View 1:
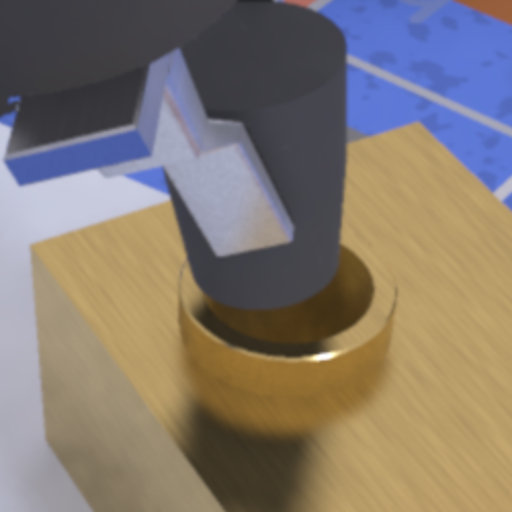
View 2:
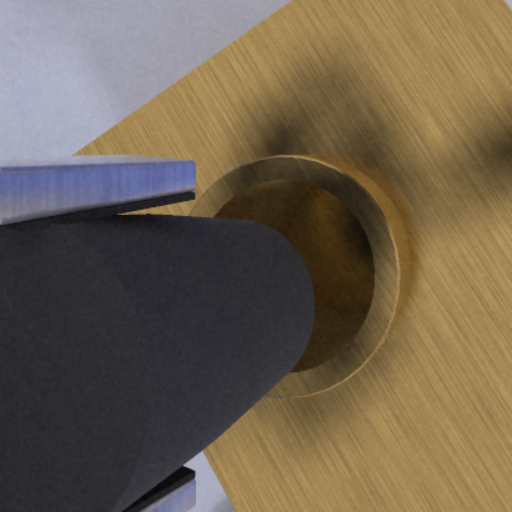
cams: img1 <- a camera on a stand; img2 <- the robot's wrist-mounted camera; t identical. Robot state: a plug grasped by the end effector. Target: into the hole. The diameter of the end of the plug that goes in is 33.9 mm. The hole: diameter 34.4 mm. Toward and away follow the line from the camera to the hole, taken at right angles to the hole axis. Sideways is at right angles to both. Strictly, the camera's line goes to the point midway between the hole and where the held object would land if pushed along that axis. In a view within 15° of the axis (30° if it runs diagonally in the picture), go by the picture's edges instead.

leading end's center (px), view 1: (264,261)
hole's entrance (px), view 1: (288,284)
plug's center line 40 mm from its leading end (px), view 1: (247,82)
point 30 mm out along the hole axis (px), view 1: (295,161)
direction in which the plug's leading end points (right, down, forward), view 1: [0.08, 0.70, 0.71]
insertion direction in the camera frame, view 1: [-0.04, 0.68, 0.74]
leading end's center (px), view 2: (237,305)
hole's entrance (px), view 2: (283,275)
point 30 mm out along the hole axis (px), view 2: (203,313)
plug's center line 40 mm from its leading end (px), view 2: (51,370)
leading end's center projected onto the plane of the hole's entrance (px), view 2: (257,295)
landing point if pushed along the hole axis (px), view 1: (263,295)
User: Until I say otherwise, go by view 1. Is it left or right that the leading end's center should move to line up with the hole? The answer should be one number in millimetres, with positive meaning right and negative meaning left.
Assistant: 4.8
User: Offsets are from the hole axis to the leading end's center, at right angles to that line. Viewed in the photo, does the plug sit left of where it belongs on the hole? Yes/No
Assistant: Yes
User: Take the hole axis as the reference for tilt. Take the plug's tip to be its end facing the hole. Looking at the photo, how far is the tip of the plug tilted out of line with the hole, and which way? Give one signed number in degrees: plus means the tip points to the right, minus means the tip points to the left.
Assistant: 7°
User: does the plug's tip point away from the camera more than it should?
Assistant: no
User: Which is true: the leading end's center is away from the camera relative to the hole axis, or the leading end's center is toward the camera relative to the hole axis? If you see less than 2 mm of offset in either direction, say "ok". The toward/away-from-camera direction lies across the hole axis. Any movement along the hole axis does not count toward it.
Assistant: toward
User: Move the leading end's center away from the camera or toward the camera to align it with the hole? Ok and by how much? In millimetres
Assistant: away, 3.5 mm
